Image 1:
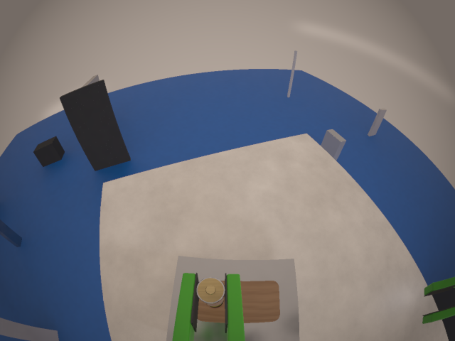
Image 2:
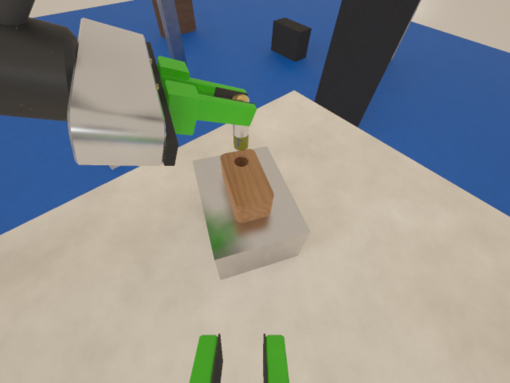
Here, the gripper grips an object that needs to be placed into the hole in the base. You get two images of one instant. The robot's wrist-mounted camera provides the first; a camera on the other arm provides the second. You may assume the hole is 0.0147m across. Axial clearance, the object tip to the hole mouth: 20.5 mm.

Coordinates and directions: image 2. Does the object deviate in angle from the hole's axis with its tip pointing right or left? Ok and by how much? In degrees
0.0°
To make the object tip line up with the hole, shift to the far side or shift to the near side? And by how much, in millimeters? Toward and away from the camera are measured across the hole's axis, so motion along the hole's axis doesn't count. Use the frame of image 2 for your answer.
0 mm
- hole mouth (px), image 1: (214, 299)
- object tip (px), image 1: (214, 297)
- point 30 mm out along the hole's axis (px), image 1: (213, 296)
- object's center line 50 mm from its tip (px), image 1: (210, 290)
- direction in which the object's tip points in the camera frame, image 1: [0.00, 0.70, 0.72]
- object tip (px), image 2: (241, 145)
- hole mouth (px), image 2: (241, 160)
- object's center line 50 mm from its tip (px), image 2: (240, 98)
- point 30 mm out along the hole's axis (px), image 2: (240, 138)
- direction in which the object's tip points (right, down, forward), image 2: [-0.04, 0.59, 0.81]
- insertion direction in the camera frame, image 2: [-0.04, 0.59, 0.81]
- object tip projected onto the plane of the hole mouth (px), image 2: (241, 160)
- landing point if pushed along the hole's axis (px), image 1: (214, 299)
